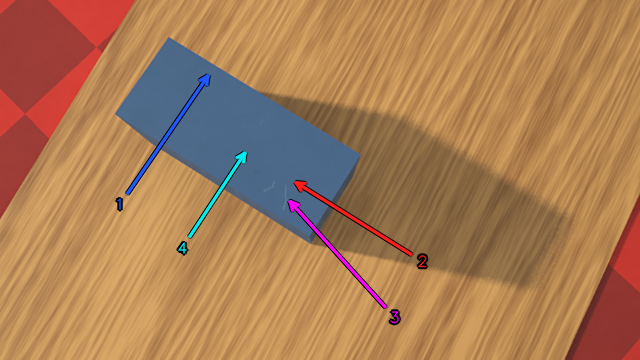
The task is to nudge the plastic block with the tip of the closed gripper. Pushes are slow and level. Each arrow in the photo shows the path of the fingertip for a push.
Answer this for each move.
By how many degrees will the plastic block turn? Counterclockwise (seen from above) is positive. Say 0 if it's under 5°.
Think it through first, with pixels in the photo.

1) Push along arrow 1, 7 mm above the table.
Center of mass: [245, 148]
Path: [127, 193] to [207, 76]
Looking along the push, its line passes 31 mm left of the center of mass.
Pushing on the left turns it clockwise.
Answer: -39
